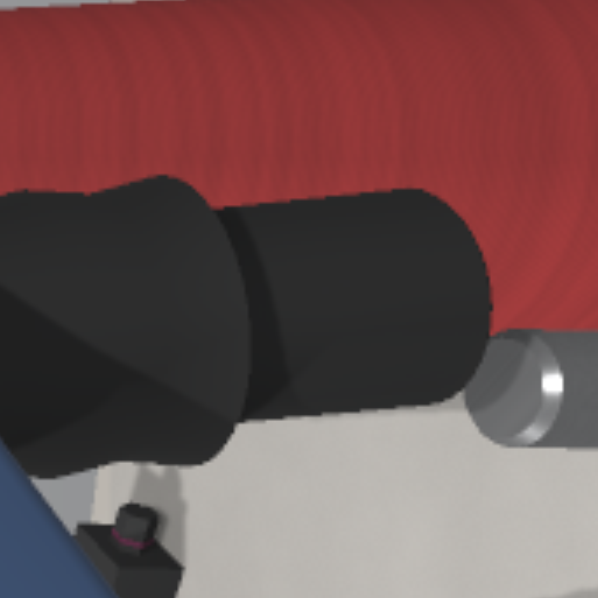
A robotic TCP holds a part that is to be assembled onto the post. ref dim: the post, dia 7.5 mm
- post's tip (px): (502, 388)
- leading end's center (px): (416, 296)
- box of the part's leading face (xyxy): [348, 187, 495, 404]
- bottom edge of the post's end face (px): (500, 437)
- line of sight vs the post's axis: 51°
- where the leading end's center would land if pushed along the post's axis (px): (488, 297)

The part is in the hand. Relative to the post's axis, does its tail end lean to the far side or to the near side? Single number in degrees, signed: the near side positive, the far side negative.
-5

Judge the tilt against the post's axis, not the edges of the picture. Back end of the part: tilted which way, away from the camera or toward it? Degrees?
Away from the camera, 5°

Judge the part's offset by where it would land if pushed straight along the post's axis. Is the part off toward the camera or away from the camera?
away from the camera

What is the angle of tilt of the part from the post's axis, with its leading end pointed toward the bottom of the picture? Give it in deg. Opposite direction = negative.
-7

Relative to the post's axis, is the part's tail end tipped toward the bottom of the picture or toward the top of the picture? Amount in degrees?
7° down
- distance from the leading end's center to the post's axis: 5.9 mm
